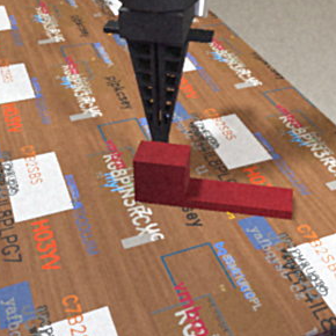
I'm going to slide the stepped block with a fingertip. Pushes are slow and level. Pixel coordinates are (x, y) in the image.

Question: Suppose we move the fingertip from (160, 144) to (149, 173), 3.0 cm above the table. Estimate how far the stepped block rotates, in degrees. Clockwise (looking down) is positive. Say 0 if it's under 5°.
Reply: -22

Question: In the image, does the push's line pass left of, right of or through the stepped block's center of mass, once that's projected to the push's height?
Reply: Left of it

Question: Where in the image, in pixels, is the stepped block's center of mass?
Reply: (186, 181)

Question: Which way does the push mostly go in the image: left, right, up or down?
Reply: down
